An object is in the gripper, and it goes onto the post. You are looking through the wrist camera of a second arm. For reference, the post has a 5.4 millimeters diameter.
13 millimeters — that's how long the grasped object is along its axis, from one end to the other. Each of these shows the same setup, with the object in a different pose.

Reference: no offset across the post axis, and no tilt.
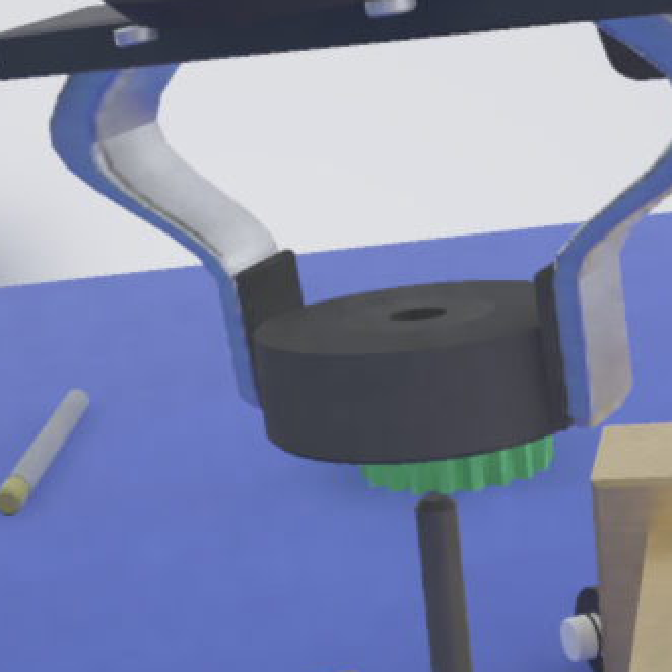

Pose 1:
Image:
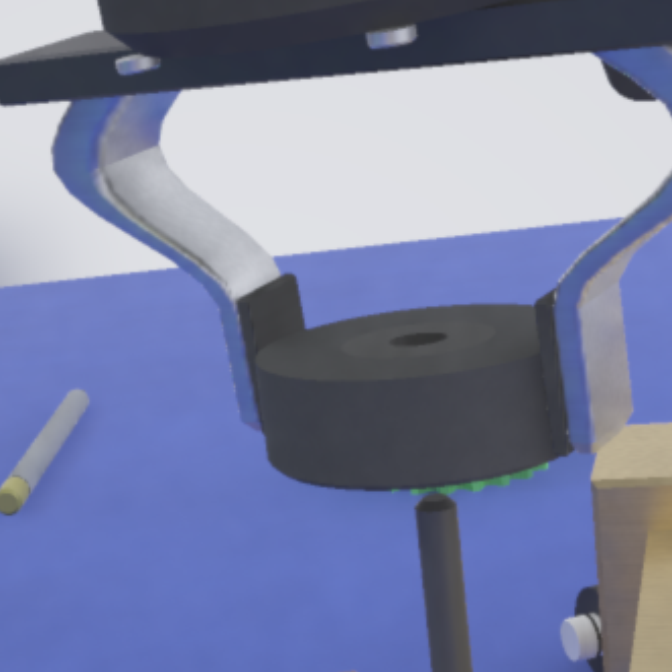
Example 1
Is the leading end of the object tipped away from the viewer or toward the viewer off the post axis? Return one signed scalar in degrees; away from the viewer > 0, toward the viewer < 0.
0

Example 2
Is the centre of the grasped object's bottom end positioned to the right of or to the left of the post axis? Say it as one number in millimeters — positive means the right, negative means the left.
-0.1

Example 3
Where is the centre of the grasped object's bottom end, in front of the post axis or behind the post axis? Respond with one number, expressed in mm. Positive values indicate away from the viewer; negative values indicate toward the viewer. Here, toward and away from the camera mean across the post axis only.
-0.2

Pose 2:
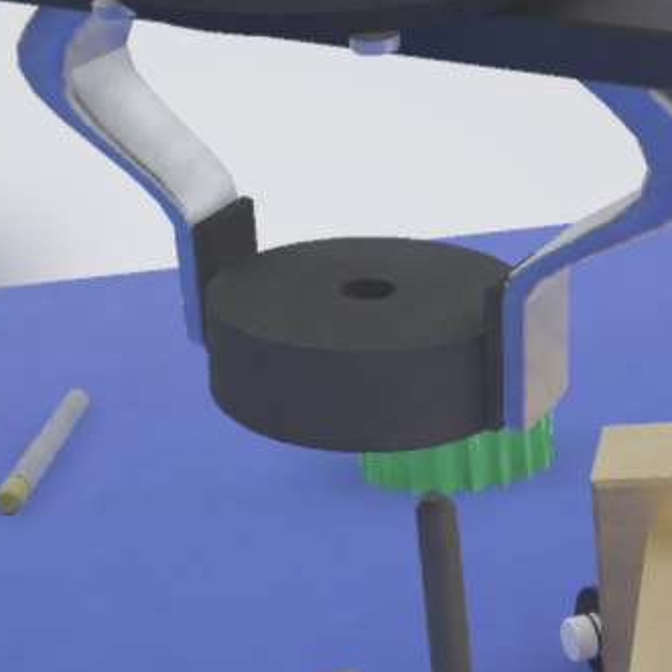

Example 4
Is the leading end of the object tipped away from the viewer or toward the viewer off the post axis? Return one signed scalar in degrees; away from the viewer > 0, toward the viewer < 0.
10

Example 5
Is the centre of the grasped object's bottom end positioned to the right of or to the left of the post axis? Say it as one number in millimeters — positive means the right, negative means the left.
-7.2

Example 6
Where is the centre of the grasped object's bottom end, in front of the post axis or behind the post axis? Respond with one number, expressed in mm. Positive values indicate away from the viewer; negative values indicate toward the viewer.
7.0

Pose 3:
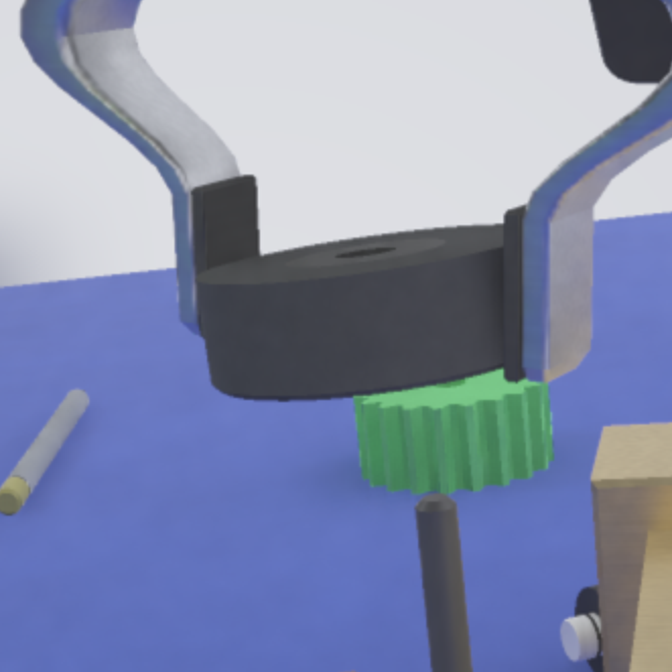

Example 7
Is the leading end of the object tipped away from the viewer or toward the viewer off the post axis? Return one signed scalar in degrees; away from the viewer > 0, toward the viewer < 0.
-3

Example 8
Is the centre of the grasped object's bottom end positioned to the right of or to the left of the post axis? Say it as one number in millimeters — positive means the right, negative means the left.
-5.1

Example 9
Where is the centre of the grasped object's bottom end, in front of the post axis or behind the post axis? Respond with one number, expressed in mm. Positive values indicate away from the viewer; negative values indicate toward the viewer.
-7.7

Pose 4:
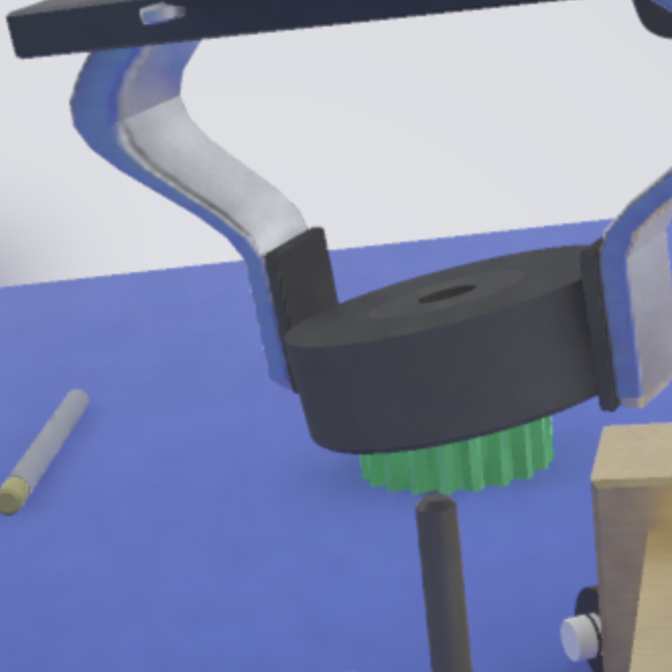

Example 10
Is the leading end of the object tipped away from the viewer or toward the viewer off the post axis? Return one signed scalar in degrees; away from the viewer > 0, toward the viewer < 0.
-1

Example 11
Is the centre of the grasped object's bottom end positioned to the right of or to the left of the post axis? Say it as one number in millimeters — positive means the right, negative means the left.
5.9

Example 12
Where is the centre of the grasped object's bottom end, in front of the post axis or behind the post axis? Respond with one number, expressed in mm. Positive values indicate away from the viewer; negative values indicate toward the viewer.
-4.0
